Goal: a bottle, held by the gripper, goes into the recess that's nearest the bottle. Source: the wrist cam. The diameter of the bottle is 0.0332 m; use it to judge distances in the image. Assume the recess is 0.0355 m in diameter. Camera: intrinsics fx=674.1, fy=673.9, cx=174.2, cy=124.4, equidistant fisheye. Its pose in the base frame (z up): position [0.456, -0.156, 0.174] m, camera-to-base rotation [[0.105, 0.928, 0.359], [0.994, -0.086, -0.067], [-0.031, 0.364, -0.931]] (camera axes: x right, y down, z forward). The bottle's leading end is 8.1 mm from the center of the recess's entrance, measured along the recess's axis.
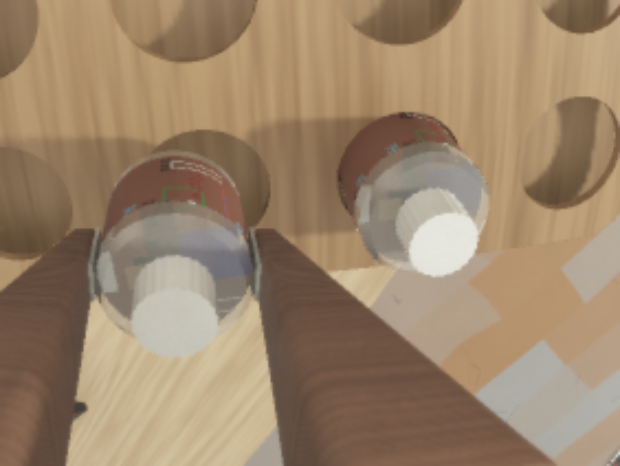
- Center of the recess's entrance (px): [203, 192]
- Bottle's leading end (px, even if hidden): [174, 208]
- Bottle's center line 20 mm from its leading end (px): [174, 247]
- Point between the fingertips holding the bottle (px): [174, 244]
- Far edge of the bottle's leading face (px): [173, 257]
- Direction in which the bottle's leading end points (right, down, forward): [0.00, -0.33, 0.94]
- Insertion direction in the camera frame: [0.03, -0.36, 0.93]
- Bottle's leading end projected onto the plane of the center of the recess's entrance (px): [175, 194]

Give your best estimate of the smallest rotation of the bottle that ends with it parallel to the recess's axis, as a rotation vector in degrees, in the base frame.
[2, 2, 0]

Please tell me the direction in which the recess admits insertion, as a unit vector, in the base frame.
[0.00, 0.00, -1.00]

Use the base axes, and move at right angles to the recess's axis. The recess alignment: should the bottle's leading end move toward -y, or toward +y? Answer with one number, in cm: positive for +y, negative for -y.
0.7

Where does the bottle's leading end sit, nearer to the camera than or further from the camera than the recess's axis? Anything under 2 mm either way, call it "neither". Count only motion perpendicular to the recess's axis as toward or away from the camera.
neither

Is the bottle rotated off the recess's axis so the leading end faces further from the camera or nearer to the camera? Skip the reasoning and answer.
Further

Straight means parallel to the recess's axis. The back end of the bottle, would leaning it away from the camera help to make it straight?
Yes
